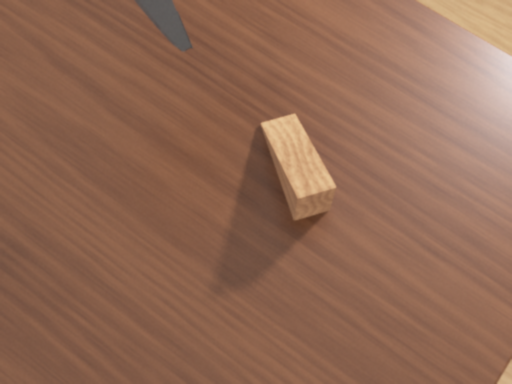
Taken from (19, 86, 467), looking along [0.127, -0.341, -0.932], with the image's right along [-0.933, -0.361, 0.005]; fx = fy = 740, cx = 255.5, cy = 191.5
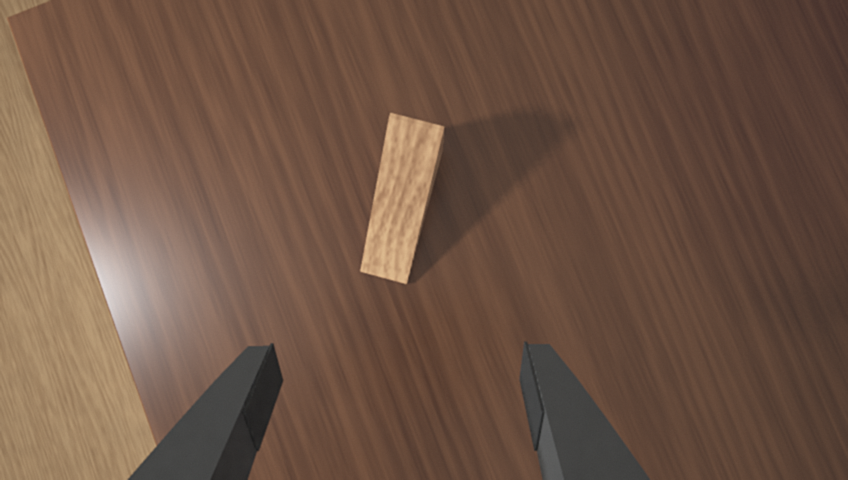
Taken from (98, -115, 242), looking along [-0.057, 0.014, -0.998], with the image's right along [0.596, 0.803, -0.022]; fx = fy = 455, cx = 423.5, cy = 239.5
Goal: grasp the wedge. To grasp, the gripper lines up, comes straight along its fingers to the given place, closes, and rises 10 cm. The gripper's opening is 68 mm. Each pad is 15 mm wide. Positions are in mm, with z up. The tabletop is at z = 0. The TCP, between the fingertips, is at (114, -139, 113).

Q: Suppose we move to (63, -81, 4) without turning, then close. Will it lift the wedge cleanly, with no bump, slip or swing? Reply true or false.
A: false

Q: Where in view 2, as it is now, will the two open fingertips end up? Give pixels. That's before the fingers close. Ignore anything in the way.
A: (382, 175) and (511, 173)
